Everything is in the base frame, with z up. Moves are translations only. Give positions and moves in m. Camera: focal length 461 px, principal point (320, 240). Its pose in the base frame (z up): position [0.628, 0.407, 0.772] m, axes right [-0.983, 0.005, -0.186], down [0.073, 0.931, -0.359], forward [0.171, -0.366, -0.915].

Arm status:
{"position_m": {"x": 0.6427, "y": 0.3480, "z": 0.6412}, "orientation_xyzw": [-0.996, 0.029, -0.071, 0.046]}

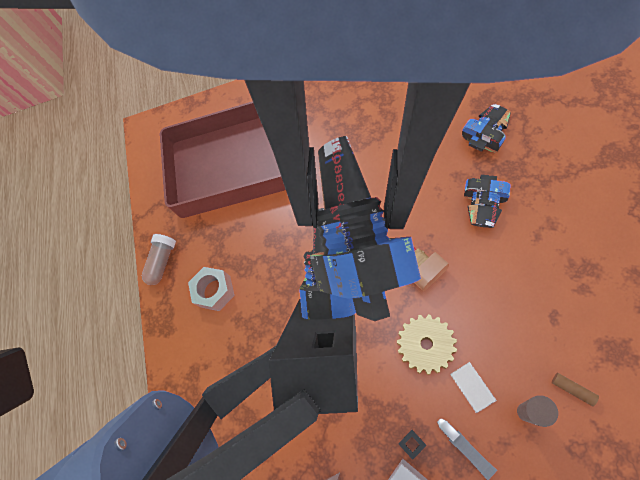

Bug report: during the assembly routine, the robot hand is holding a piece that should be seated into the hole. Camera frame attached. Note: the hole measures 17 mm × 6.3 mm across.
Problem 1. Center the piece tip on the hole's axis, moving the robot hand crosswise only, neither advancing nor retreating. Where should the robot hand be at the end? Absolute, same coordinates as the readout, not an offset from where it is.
{"x": 0.6615, "y": 0.3409, "z": 0.6276}
